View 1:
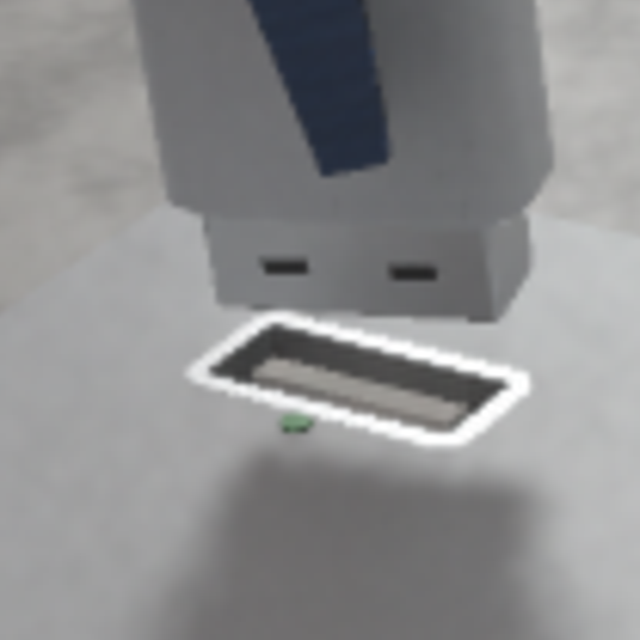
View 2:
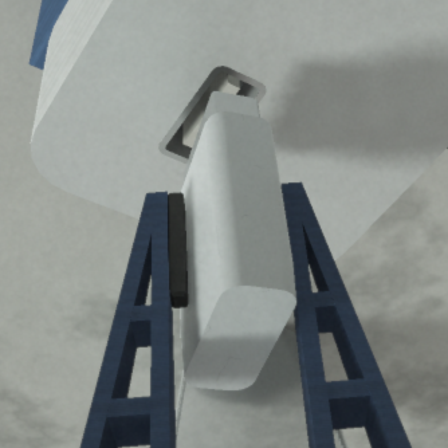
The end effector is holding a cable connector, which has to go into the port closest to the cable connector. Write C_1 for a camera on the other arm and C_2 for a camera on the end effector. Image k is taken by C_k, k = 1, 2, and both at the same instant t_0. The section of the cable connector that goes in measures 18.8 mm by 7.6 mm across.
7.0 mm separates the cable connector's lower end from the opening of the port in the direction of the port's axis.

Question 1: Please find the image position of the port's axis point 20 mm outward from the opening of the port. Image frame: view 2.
[215, 201]

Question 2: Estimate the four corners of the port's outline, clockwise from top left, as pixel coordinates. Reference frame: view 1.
[200, 374], [272, 321], [517, 382], [448, 438]

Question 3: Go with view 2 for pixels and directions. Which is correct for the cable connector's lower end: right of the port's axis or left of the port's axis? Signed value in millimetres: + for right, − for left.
1.2

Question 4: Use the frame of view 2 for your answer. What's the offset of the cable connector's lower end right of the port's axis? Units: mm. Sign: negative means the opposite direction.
1.2

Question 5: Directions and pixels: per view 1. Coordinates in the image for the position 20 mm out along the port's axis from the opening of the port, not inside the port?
[327, 92]

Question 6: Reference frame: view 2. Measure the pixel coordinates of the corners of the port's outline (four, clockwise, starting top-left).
[220, 70], [261, 89], [202, 165], [163, 148]

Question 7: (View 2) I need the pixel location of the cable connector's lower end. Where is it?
[219, 137]

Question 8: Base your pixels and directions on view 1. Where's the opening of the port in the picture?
[357, 378]

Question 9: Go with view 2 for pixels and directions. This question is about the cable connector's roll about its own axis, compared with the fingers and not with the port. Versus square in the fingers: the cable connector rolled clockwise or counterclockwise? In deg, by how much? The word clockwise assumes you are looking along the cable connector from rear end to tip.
Clockwise, 19°

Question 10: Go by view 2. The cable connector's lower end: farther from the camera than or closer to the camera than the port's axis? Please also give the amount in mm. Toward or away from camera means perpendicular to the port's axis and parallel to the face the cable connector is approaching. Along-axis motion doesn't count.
Closer, 1.8 mm

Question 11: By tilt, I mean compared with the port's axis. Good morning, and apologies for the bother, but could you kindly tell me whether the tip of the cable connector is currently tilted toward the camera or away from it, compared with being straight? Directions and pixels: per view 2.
Toward

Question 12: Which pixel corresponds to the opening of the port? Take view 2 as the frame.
[211, 119]

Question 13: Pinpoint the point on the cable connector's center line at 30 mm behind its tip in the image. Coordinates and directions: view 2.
[232, 282]

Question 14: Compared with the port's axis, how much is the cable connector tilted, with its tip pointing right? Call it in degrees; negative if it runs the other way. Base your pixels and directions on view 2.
-1

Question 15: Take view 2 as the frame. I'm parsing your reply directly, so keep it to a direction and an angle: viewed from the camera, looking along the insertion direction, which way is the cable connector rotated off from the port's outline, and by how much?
counterclockwise 15°

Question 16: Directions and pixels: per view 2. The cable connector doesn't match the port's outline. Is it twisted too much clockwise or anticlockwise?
anticlockwise

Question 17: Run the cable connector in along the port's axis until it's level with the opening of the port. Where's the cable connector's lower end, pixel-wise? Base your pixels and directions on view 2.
[217, 111]

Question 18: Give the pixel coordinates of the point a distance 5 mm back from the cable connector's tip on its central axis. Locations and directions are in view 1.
[365, 216]

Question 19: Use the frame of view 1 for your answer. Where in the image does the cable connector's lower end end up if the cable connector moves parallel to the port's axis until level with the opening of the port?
[385, 385]

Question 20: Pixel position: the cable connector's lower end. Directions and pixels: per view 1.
[375, 287]

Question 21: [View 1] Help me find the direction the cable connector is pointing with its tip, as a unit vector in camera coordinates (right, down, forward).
[0.10, 0.82, 0.56]
